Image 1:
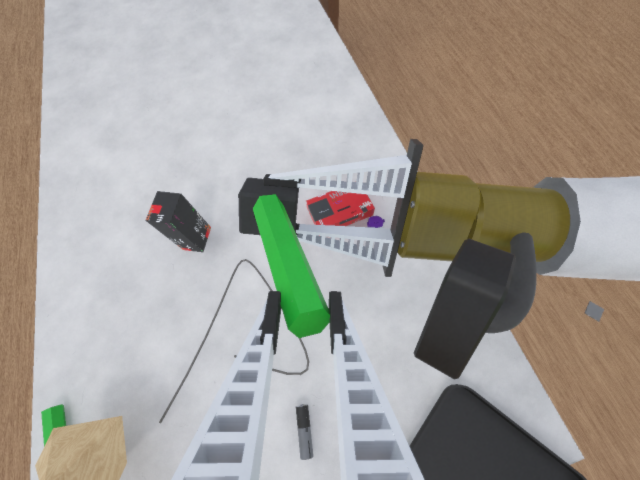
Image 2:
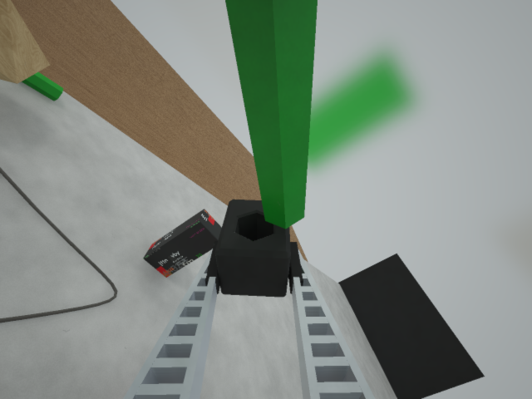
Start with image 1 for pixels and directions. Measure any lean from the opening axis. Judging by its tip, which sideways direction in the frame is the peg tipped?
Left
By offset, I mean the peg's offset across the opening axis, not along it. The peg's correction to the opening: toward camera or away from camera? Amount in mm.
Away from camera, 13 mm.
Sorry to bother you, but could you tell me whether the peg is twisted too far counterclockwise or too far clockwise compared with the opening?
Counterclockwise
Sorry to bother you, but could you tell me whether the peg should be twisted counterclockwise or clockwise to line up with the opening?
Clockwise
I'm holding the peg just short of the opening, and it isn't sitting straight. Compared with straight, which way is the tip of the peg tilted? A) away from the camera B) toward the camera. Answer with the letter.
B
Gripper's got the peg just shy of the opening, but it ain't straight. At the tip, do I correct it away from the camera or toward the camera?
Away
